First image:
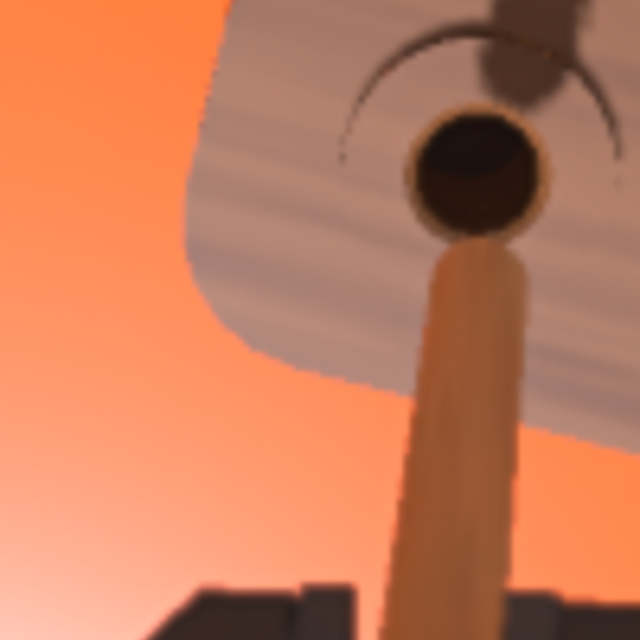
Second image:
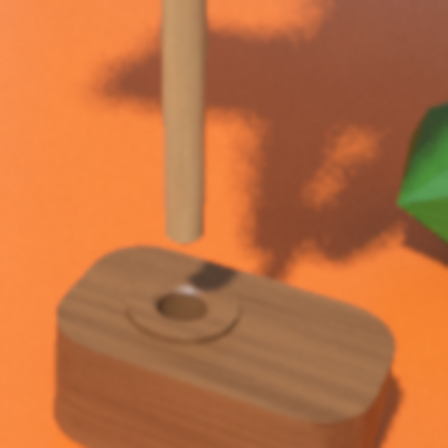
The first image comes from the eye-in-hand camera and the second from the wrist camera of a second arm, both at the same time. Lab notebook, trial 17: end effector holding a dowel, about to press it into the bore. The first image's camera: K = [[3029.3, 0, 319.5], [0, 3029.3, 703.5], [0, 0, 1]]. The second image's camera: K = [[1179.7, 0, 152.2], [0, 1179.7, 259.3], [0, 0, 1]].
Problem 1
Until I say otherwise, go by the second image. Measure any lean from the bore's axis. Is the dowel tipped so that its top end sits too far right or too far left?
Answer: left
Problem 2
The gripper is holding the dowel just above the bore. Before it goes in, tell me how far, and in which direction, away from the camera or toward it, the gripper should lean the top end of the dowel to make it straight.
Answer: 5 degrees, away from the camera
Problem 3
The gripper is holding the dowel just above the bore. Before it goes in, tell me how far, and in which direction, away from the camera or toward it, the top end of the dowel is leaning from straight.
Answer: 5 degrees, toward the camera
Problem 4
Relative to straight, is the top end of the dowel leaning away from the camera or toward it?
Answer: It leans 5 degrees toward the camera.
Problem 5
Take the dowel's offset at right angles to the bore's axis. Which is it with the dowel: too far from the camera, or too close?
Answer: Too close to the camera, 2.7 mm.
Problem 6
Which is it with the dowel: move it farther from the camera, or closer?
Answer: Move it farther from the camera, 2.7 mm.
